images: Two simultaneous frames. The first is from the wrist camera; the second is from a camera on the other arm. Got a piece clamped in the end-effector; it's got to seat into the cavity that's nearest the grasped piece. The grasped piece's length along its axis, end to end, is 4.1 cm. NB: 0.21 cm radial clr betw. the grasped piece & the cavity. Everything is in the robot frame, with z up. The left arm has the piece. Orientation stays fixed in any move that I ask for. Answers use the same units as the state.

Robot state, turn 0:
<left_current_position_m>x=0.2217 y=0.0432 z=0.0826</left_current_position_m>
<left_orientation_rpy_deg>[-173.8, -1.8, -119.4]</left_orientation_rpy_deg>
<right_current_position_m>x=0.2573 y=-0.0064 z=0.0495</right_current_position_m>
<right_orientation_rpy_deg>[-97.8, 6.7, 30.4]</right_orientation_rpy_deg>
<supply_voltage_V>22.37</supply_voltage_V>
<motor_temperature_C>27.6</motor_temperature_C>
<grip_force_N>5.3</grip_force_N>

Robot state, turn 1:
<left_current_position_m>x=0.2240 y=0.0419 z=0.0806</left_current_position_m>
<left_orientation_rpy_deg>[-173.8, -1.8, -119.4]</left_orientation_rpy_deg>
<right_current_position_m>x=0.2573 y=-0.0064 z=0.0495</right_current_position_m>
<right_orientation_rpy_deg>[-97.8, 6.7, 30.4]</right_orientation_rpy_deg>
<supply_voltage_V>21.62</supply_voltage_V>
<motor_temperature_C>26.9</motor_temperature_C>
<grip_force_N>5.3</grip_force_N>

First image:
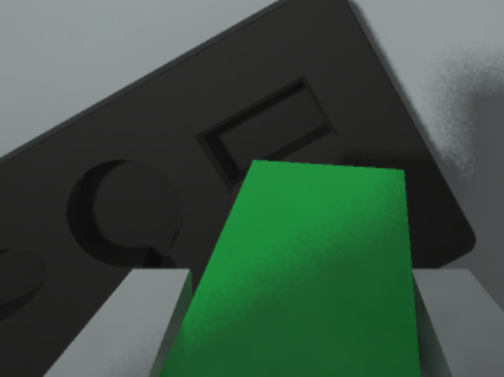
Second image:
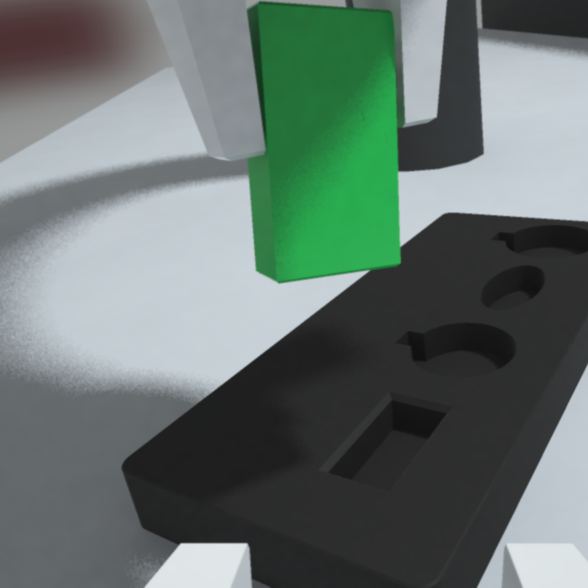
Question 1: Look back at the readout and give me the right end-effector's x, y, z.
x=0.2573 y=-0.0064 z=0.0495

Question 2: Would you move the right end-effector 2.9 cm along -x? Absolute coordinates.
x=0.2283 y=-0.0064 z=0.0495

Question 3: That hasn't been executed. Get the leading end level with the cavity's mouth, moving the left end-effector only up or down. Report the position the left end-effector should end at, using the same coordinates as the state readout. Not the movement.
x=0.2240 y=0.0419 z=0.0368
